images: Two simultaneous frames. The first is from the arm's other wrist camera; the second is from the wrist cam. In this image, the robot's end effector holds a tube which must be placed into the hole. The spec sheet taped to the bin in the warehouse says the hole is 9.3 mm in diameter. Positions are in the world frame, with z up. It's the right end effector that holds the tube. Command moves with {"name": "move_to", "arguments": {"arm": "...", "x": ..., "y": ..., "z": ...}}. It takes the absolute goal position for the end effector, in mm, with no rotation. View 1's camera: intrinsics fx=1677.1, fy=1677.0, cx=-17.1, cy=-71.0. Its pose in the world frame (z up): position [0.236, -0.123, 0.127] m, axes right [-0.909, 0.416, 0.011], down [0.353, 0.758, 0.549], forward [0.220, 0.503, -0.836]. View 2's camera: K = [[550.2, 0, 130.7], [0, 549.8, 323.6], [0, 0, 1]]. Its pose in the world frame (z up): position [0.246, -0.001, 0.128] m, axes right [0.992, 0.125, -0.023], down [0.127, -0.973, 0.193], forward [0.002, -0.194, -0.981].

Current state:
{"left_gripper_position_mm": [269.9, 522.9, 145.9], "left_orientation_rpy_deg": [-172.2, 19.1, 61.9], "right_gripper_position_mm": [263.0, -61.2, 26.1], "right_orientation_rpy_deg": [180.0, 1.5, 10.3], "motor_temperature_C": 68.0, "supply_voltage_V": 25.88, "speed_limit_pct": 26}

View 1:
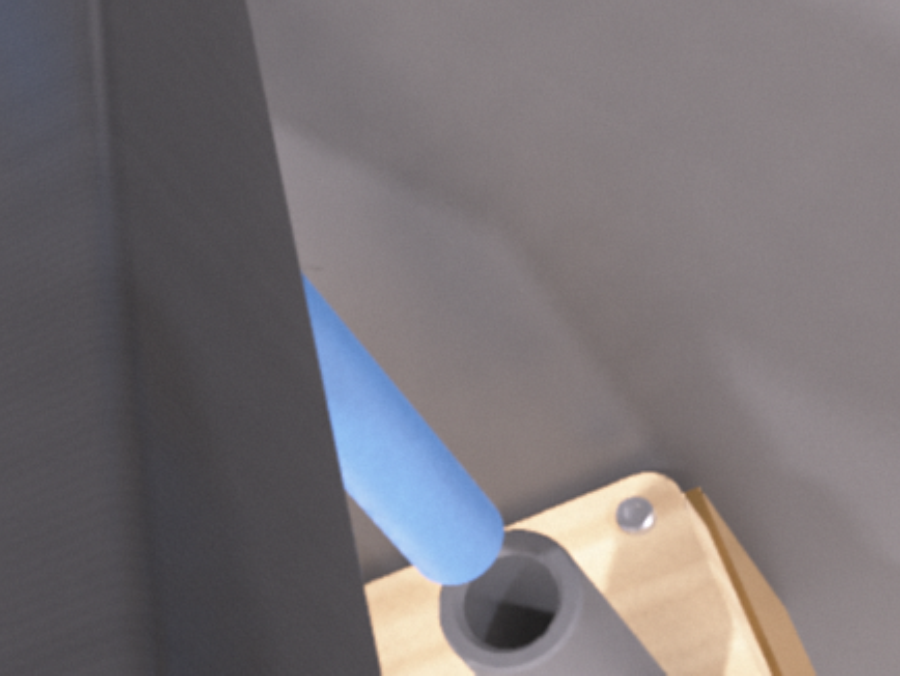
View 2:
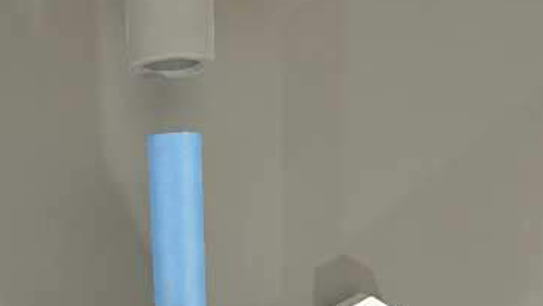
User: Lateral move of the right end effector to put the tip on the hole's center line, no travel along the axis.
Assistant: {"name": "move_to", "arguments": {"arm": "right", "x": 263.0, "y": -61.2, "z": 26.0}}

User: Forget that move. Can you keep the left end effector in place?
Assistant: {"name": "move_to", "arguments": {"arm": "left", "x": 269.9, "y": 522.9, "z": 145.9}}

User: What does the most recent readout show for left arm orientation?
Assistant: [-172.2, 19.1, 61.9]
